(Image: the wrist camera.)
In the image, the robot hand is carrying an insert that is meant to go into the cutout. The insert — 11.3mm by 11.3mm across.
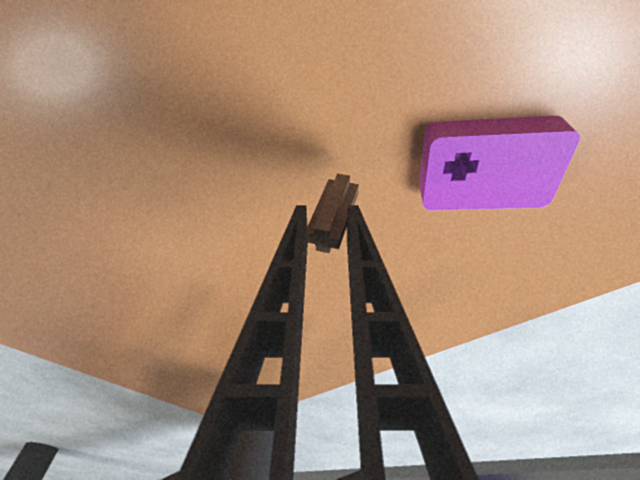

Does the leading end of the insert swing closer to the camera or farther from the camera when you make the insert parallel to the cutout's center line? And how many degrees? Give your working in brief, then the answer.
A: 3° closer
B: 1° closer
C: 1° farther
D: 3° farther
Leading end at (343, 186)
20 mm back along its center line: (328, 225)
If it were straight, that would be at (341, 221)
The difference has a component of 2.3 px farther from the camera
At about 2.4 px/mm, that's 2.3 / 2.4 = 1.0 mm
Its rear end leans asin(1.0 / 20) = 3° that way, so its leading end points closer to the camera
Final answer: D

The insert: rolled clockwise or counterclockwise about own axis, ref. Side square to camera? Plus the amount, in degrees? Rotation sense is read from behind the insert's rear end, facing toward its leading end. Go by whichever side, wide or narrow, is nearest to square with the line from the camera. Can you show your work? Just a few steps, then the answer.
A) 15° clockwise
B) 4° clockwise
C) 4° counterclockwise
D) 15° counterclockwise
Across its leading end, its midline runs from (328, 183) to (358, 188)
Square to the camera, that would run from (329, 180) to (358, 191)
So it's rolled about 15° counterclockwise
Final answer: D
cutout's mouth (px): (460, 167)
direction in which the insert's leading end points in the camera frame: [0.28, -0.73, 0.62]
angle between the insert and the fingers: 19°

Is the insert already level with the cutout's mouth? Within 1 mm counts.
no
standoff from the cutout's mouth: 7.7 mm
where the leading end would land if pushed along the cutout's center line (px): (344, 174)
